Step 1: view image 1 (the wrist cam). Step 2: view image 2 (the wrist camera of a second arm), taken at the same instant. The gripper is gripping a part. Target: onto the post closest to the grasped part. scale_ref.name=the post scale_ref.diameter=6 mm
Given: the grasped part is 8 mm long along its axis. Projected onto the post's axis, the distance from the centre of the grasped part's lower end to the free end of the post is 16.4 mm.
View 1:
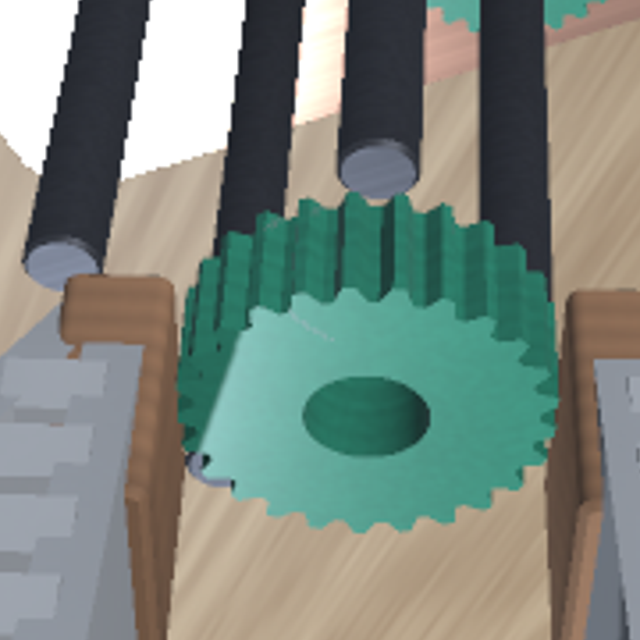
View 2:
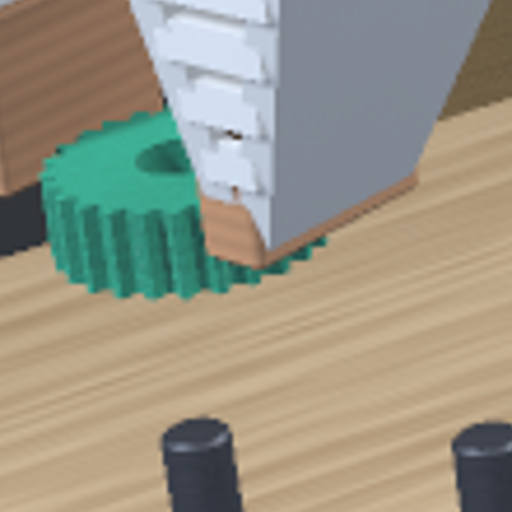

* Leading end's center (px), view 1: x=369, y=322
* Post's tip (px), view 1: x=378, y=173
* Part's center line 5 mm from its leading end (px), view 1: x=367, y=383
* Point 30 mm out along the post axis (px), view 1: x=359, y=531
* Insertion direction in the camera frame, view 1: [0.03, -0.65, 0.76]
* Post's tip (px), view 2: x=195, y=431
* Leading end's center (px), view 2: x=193, y=240
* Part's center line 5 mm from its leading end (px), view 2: x=185, y=185
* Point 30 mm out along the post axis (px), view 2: x=142, y=102
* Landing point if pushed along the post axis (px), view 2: x=221, y=416
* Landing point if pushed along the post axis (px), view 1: x=379, y=141
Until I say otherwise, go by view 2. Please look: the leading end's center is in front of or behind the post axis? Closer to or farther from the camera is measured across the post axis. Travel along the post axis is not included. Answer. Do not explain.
Behind
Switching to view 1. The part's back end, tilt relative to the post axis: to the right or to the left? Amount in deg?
1° right
